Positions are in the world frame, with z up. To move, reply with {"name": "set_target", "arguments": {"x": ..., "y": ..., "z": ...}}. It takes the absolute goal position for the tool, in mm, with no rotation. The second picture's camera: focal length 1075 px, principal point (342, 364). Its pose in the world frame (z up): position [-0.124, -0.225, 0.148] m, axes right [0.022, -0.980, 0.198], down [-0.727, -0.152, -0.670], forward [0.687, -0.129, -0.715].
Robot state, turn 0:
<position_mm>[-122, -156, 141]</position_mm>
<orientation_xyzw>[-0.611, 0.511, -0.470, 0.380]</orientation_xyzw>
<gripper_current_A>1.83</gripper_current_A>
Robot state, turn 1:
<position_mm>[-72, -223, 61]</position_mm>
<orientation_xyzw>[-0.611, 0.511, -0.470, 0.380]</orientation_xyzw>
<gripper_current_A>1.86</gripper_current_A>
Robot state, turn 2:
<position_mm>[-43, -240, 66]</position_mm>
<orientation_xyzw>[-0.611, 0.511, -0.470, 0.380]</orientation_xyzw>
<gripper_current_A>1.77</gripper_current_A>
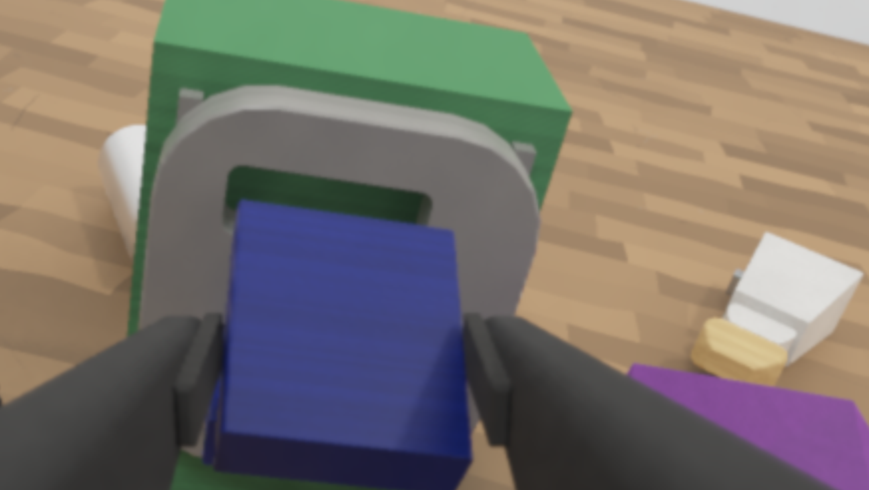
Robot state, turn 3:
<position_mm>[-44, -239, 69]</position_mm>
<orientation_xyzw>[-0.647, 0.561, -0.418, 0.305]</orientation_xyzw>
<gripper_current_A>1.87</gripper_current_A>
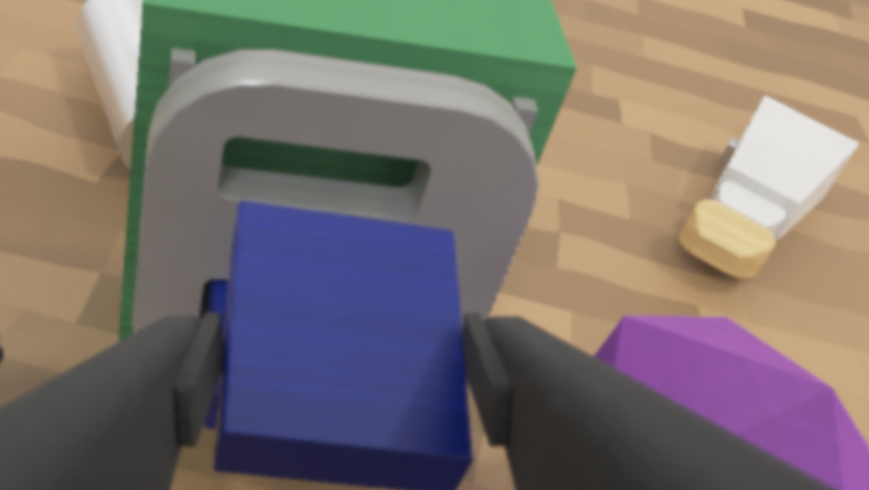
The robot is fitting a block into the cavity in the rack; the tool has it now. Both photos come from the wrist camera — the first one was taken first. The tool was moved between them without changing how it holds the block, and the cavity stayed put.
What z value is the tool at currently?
69 mm
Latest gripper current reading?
1.87 A
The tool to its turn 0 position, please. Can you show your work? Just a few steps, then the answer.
Now at [-44, -239, 69]
Move by [-78, 83, 72]
x: -44 - 78 = -122
y: -239 + 83 = -156
z: 69 + 72 = 141
Answer: {"name": "set_target", "arguments": {"x": -122, "y": -156, "z": 141}}
